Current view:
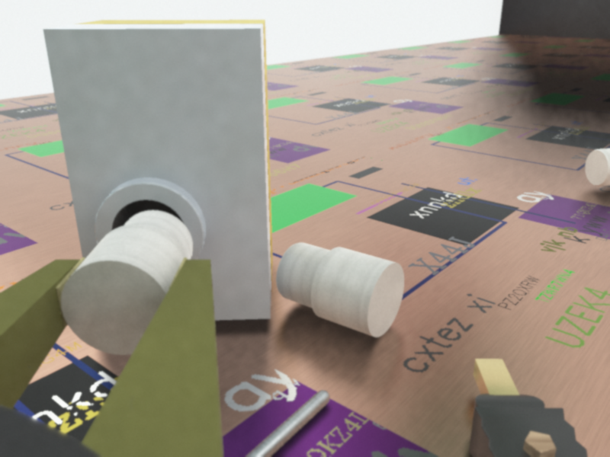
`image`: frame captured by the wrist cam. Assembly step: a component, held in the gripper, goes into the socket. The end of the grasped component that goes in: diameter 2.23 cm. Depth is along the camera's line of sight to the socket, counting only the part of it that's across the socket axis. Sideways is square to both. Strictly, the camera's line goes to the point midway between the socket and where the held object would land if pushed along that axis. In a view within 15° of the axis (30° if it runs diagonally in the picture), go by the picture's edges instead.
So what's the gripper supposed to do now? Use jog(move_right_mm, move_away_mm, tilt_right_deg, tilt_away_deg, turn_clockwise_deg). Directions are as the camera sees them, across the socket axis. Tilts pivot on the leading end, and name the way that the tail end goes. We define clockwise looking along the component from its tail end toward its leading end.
jog(-3.5, 2.3, 3, -2, 0)
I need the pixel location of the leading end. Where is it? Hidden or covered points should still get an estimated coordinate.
[157, 242]
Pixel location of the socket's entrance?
[149, 234]
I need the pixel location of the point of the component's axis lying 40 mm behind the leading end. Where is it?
[116, 309]
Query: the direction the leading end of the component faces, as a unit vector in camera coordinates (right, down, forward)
[0.00, -0.38, 0.92]
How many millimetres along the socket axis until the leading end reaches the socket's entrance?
7.6 mm
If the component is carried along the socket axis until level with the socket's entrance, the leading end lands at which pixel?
[162, 233]
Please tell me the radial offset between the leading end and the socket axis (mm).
4.2 mm
